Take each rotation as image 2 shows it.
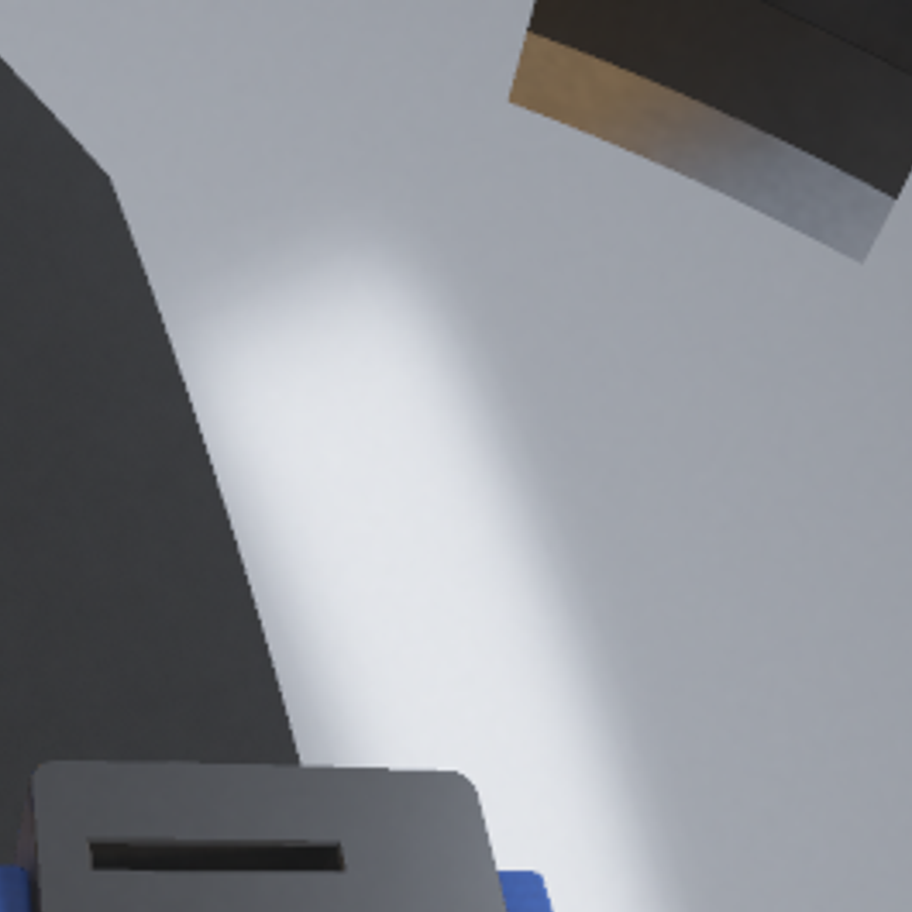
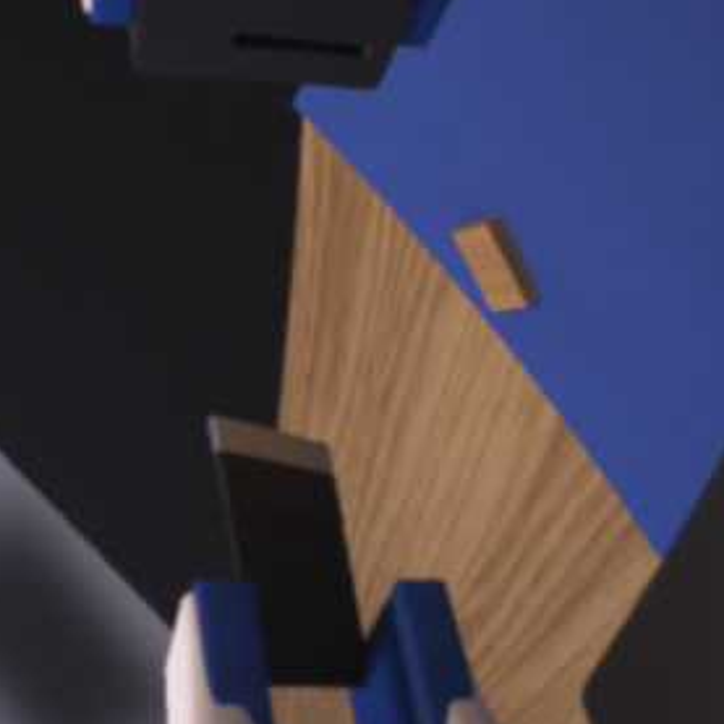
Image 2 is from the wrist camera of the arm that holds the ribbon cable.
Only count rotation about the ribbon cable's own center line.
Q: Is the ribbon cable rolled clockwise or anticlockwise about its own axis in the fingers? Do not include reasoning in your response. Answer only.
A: Clockwise
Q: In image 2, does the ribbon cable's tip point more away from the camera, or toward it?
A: Away
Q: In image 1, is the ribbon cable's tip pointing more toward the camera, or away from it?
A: Away
